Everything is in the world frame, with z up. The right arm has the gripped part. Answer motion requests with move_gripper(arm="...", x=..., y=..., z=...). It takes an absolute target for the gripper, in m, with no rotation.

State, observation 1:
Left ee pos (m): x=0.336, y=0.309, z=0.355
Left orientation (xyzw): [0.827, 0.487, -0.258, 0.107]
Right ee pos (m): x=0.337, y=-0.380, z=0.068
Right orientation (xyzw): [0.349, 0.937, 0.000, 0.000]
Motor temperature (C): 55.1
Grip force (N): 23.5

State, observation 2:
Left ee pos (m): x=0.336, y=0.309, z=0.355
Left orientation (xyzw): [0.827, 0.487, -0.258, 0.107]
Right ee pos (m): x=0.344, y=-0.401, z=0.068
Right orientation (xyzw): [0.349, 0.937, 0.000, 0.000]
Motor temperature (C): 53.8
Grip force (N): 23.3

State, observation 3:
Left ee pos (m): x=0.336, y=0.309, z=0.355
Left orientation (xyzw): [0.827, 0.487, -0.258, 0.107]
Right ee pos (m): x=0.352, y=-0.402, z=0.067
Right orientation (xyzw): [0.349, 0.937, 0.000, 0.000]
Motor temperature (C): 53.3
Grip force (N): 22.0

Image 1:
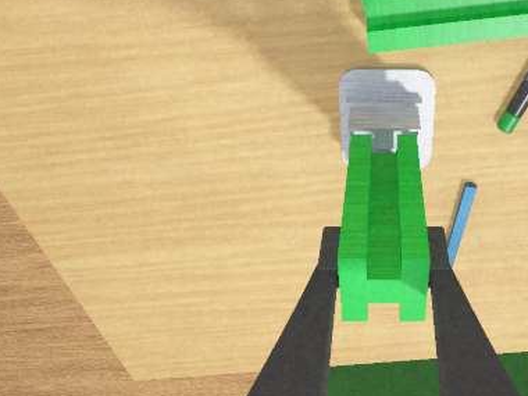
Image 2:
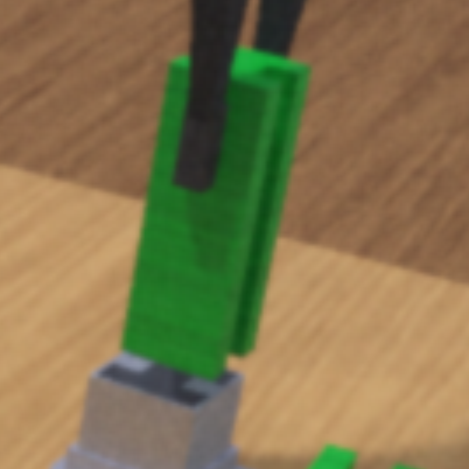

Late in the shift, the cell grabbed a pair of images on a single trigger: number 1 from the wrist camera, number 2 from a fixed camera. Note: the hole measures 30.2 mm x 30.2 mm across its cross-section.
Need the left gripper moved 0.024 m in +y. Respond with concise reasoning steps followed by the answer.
Now at x=0.336, y=0.309, z=0.355
Move by x=0.000, y=0.024, z=0.000
x: 0.336 + 0.000 = 0.336
y: 0.309 + 0.024 = 0.333
z: 0.355 + 0.000 = 0.355
Answer: move_gripper(arm="left", x=0.336, y=0.333, z=0.355)

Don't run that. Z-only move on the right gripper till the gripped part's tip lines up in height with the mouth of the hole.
move_gripper(arm="right", x=0.352, y=-0.402, z=0.058)
